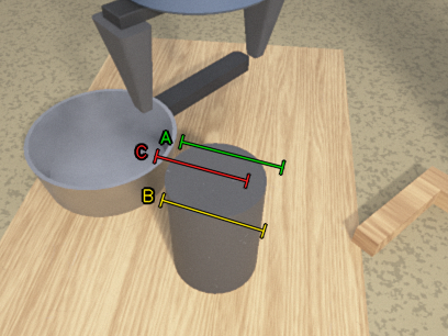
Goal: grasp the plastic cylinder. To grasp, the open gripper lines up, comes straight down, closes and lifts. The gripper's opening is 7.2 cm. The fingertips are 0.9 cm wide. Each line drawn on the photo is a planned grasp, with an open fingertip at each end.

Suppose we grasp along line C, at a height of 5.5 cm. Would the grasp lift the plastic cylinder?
No.
